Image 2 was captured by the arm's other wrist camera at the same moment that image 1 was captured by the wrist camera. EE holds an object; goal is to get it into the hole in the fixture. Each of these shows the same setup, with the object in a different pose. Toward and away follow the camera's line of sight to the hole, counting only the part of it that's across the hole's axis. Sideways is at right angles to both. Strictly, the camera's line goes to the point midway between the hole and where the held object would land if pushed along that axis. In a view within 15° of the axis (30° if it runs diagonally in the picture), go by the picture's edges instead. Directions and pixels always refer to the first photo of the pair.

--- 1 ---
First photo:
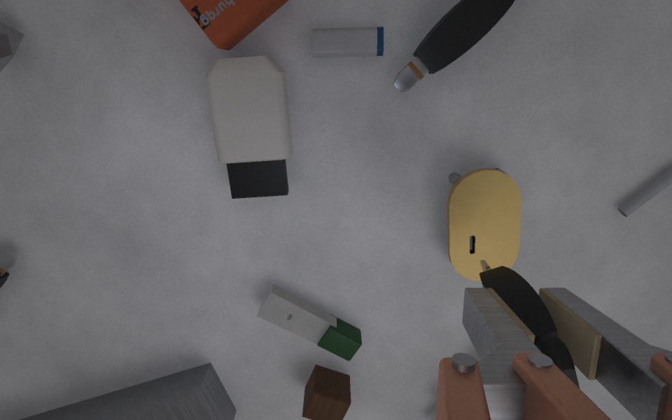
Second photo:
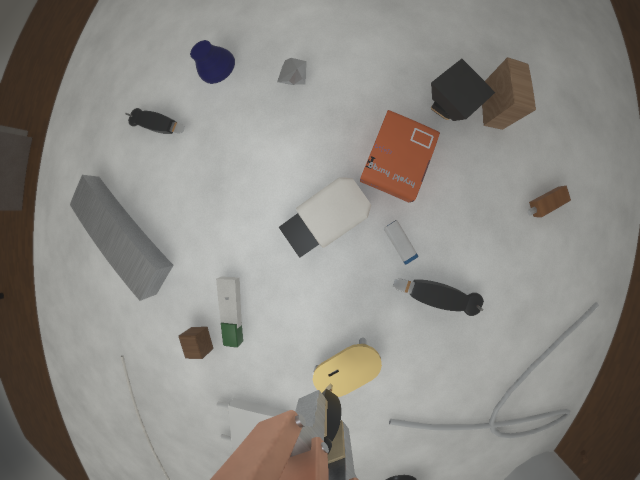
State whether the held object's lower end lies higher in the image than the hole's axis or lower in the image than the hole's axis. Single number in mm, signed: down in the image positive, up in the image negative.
1
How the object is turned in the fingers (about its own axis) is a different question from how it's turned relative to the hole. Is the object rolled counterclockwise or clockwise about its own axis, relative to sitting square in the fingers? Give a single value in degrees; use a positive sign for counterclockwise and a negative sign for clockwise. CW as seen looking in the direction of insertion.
21
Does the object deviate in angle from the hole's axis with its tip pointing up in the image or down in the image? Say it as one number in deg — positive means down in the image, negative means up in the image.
1
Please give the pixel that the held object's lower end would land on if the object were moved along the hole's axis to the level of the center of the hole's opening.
(468, 247)
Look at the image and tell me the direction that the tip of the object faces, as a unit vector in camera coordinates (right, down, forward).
[0.03, -0.30, 0.95]

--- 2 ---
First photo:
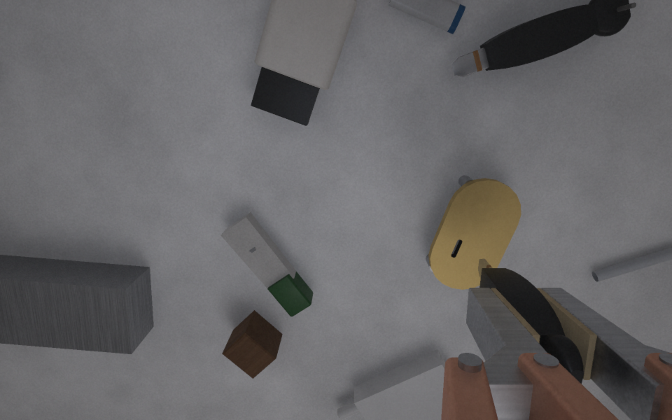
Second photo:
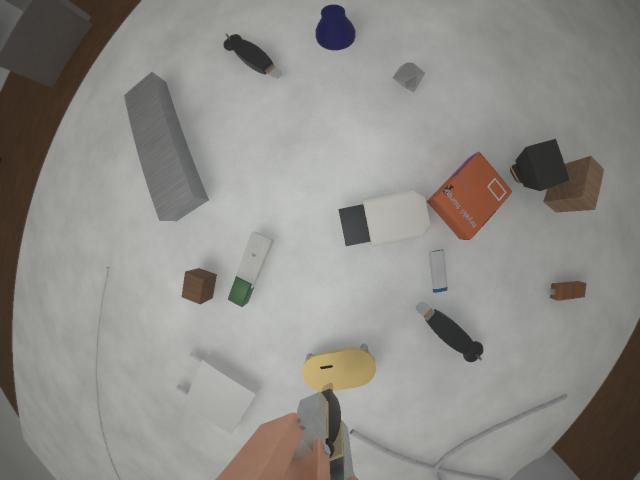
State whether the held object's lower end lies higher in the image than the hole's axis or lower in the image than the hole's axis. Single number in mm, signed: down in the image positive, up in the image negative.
0
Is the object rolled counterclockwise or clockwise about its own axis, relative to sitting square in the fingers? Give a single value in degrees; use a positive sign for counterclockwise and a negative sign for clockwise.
0
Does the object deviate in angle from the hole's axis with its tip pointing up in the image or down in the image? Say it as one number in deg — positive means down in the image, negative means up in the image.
-1
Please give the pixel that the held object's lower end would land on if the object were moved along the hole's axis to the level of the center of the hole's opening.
(468, 248)
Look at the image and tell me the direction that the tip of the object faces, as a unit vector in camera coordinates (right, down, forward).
[0.00, -0.31, 0.95]

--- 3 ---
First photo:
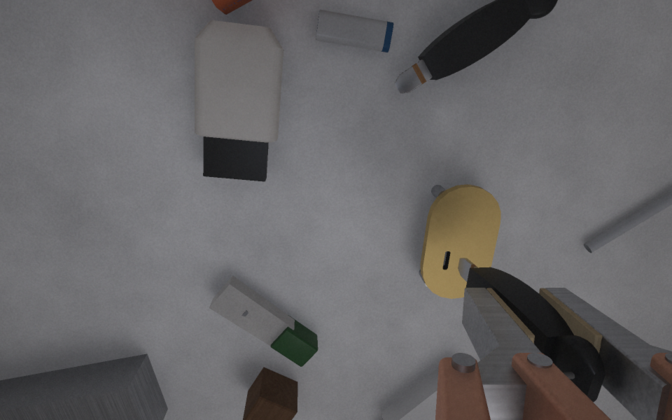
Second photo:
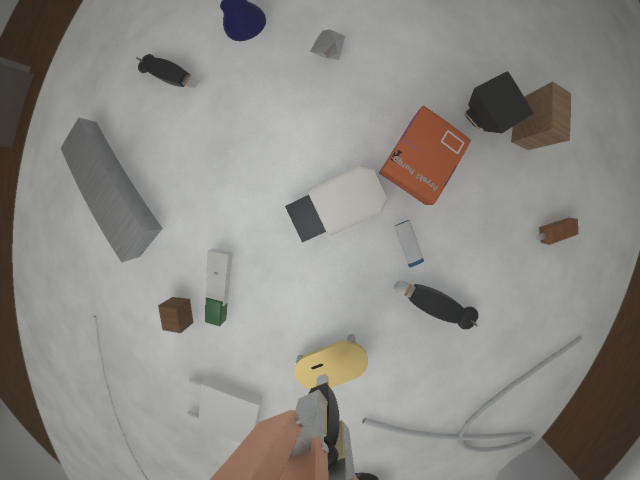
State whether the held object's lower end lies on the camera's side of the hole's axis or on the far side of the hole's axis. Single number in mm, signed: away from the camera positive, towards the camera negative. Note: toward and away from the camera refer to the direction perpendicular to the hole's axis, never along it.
-3
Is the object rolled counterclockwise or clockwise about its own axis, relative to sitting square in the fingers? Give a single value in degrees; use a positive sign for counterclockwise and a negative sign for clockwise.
-4
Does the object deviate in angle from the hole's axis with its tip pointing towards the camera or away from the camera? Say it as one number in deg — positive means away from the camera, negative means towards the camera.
-6
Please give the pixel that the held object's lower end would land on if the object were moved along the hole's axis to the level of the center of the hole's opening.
(448, 250)
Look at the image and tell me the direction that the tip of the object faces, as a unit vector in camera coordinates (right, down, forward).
[-0.21, -0.33, 0.92]

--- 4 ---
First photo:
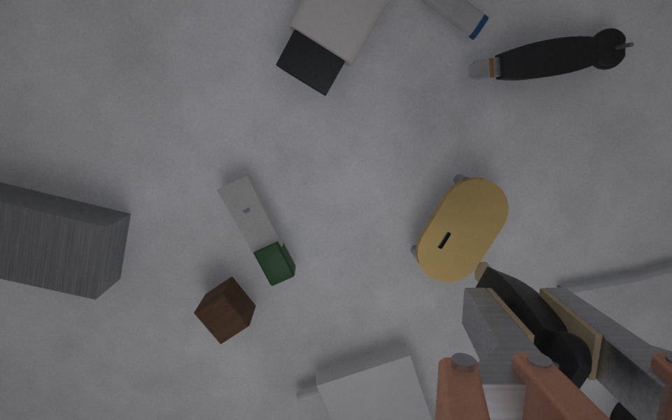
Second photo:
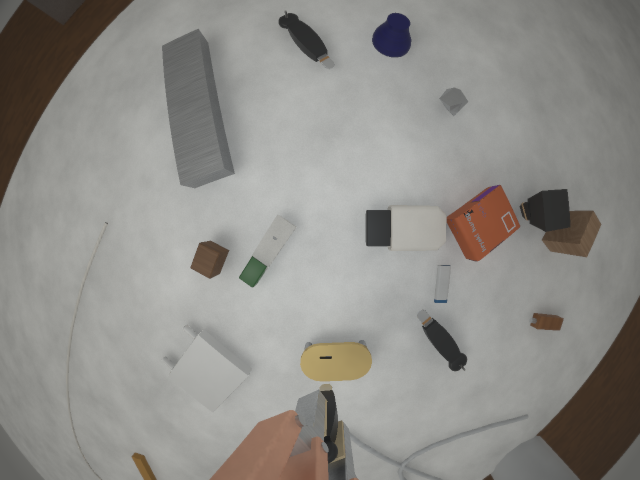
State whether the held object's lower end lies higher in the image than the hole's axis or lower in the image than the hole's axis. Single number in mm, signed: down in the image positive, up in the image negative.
3
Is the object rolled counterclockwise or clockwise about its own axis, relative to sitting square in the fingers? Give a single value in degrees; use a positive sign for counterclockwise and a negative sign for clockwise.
-23
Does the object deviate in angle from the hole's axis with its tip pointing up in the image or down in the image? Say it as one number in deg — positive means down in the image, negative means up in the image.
-2
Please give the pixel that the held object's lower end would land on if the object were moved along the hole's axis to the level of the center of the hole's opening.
(457, 246)
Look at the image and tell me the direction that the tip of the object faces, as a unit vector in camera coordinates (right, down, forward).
[-0.01, -0.27, 0.96]
